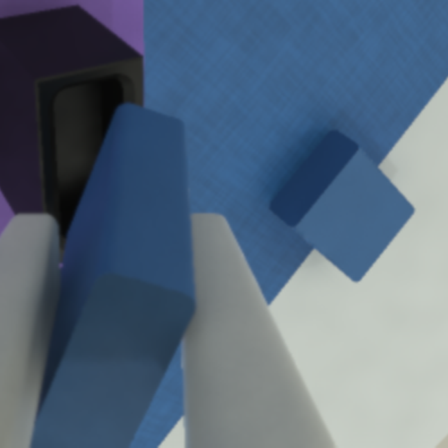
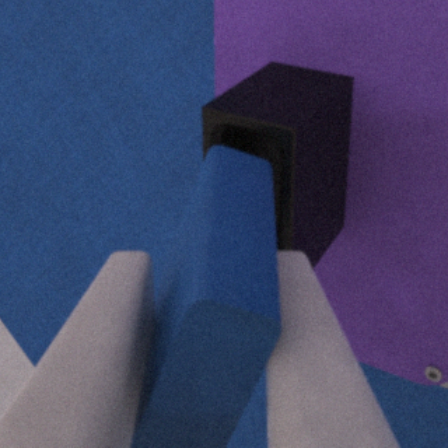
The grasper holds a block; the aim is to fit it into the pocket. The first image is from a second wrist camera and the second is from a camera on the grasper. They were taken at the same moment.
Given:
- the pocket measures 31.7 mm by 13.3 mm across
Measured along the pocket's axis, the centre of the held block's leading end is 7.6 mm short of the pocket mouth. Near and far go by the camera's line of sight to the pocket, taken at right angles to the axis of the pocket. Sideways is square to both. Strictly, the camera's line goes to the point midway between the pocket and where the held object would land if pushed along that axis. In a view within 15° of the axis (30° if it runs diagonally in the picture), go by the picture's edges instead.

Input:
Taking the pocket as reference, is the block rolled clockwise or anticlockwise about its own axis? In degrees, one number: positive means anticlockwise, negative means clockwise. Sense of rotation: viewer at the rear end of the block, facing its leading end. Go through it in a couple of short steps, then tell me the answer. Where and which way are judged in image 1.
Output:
Across its leading end, its midline runs from x=91, y=174 to x=158, y=195
Matched to the pocket, that would run from x=89, y=184 to x=160, y=184
So it's rolled about 20° clockwise
Answer: -20
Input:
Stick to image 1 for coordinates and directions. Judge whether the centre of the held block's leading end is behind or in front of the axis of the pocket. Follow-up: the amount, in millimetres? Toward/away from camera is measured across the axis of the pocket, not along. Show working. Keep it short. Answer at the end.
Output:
Image 1: leading end at x=125, y=184, pocket at x=95, y=165
Image 2: leading end at x=215, y=220, pocket at x=245, y=206
Let g be the gap along the axis, d the offset away from image 1's camera, and s the offset to the right in image 1
s ≈ 1.7 mm
In image 1 it looks 6.0 mm out along the axis: 0.63 g + 0.78 d - 0.01 s = 6.0
In image 2 it looks 5.9 mm out along the axis: 0.67 g - 0.26 d + 0.7 s = 5.9
Solving: g = 7.6 mm, d = 1.6 mm
Answer: 1.6 mm behind
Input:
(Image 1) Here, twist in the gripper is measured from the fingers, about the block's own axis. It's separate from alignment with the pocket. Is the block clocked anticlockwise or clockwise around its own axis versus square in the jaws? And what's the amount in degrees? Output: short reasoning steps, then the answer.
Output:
Across its leading end, its midline runs from x=91, y=174 to x=158, y=195
Square in the fingers, that would run from x=89, y=184 to x=160, y=184
So it's rolled about 20° clockwise
Answer: 20° clockwise
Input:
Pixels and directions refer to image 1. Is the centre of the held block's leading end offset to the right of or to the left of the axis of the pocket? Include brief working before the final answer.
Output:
Leading end at x=125, y=184, pocket at x=95, y=165
Gap along the axis ≈ 7.6 mm
Pushed straight in, it lands at x=106, y=163
Its miss has a component of 9.7 px to the right
Scale that way ≈ 5.58 px/mm
Offset = 9.7 / 5.58 = 1.7 mm
Answer: Right
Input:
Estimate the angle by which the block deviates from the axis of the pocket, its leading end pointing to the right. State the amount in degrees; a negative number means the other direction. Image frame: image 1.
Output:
24
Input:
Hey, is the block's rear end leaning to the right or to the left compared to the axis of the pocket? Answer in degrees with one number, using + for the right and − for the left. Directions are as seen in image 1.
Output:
-24
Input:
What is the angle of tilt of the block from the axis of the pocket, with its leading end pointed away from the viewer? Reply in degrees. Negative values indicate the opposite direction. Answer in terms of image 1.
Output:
16
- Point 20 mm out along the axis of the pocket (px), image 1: x=145, y=224
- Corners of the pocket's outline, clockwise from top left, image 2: x=216, y=127, x=277, y=142, x=274, y=282, x=218, y=262
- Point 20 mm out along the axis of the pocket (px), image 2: x=190, y=260
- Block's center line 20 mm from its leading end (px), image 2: x=210, y=288
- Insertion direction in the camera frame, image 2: [0.46, -0.31, 0.83]
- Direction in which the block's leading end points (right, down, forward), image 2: [-0.02, -0.36, 0.93]
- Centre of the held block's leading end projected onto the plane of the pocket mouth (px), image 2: x=235, y=201
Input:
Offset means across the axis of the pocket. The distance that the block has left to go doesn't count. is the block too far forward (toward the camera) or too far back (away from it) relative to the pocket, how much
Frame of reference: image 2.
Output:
too far back, 1.1 mm
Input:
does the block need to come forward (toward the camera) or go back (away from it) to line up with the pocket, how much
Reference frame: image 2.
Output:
forward, 1.1 mm
